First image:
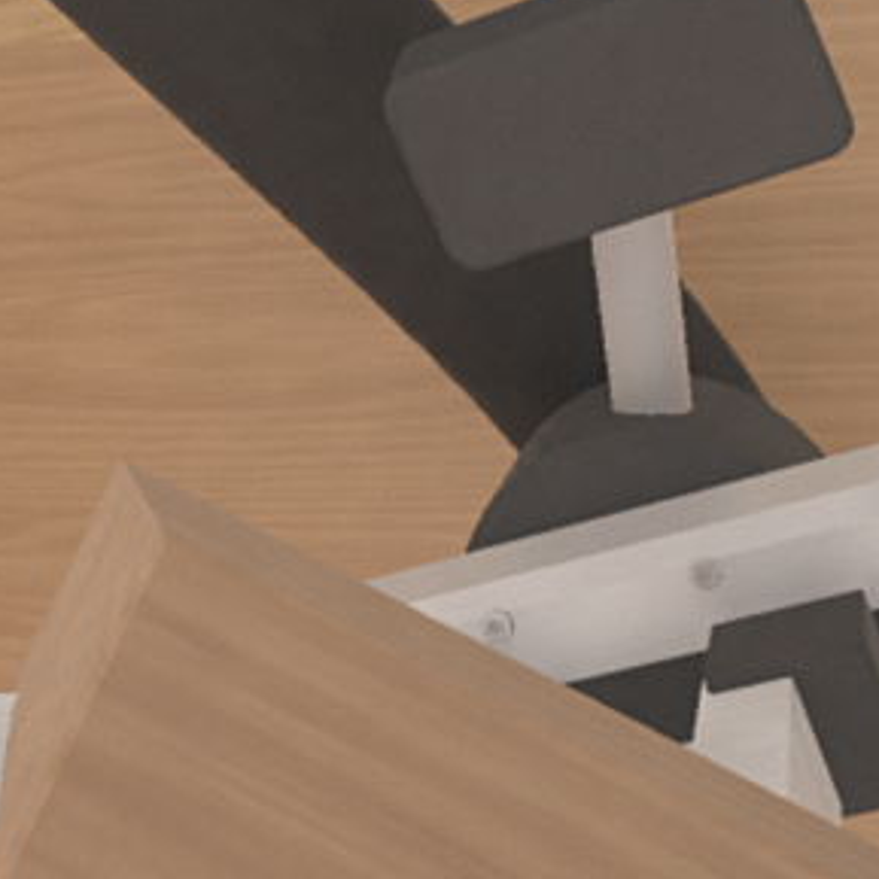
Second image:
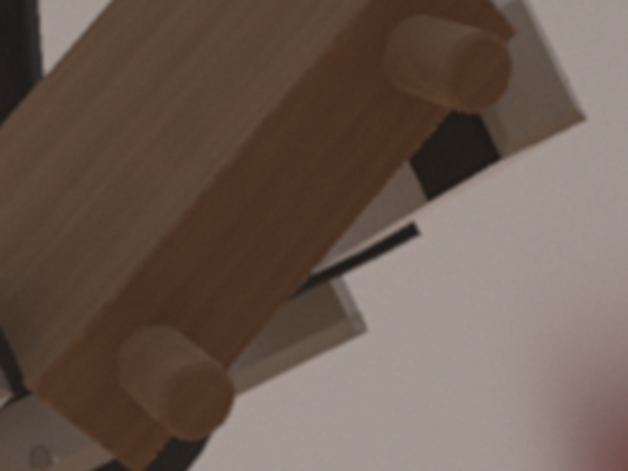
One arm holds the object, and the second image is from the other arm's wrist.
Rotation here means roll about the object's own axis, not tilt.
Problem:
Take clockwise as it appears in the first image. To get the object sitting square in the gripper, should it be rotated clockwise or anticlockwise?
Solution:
anticlockwise

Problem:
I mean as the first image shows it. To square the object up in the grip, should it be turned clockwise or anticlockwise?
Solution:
anticlockwise

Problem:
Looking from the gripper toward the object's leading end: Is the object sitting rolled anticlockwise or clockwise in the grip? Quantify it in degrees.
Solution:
clockwise, 26°
